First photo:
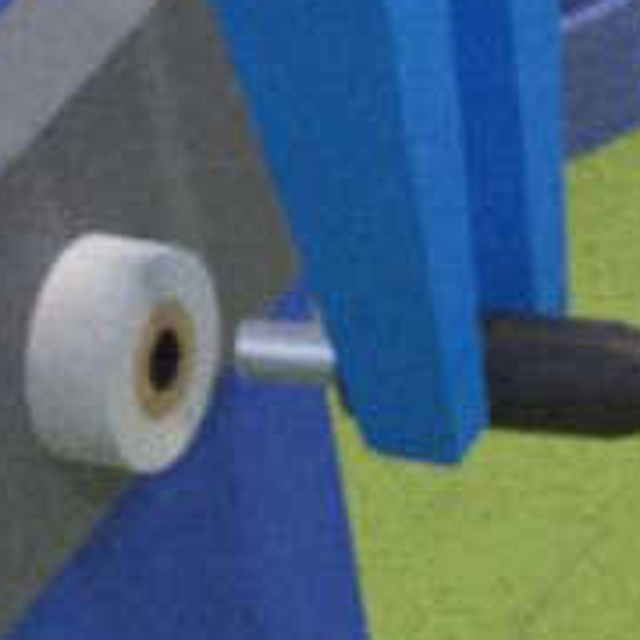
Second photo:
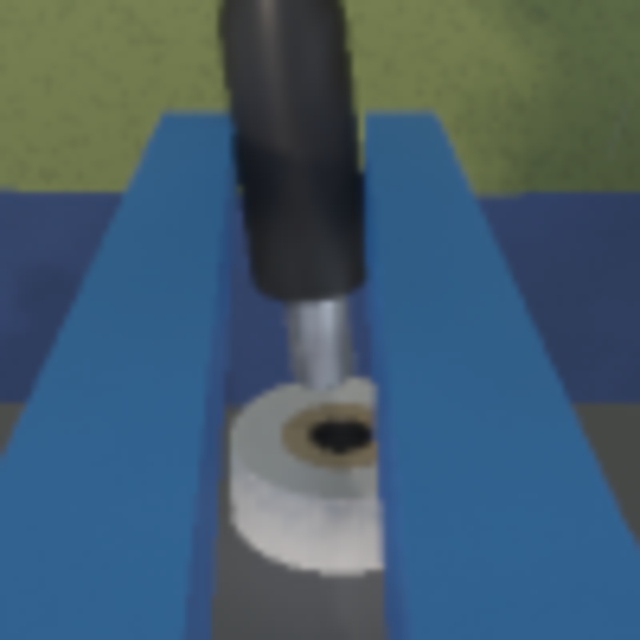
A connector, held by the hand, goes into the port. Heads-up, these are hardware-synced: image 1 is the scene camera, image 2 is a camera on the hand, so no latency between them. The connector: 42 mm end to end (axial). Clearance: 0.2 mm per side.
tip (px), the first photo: (240, 348)
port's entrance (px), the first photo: (164, 360)
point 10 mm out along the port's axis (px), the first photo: (264, 378)
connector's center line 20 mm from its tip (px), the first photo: (454, 366)
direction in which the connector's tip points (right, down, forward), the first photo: [-0.95, -0.10, 0.31]
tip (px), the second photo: (324, 379)
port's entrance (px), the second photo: (340, 435)
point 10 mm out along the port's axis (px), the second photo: (342, 342)
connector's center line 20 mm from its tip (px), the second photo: (300, 179)
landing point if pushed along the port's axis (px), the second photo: (324, 445)
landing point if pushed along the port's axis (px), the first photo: (169, 335)
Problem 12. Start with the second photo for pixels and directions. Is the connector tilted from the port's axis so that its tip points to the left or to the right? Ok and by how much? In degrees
6.2° right
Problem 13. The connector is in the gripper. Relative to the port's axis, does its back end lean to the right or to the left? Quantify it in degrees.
6.2° left
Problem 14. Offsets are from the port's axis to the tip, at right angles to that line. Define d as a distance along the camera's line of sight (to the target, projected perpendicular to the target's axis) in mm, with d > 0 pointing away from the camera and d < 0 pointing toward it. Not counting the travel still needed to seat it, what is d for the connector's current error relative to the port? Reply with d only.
-1.6
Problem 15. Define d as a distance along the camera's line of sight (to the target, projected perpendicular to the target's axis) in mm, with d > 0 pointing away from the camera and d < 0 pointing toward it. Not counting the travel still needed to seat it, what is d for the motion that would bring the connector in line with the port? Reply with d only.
1.6
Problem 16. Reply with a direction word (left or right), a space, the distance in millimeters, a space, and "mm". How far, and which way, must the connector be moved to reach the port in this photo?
right 1.5 mm
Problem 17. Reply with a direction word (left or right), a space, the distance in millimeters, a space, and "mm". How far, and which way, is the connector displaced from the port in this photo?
left 1.5 mm
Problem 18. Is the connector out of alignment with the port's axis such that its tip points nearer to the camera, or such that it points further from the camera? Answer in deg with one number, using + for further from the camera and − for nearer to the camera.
+0.9
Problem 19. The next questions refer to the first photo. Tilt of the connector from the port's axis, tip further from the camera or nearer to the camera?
nearer
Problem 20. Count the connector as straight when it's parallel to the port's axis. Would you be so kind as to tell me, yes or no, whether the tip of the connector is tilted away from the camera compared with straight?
No
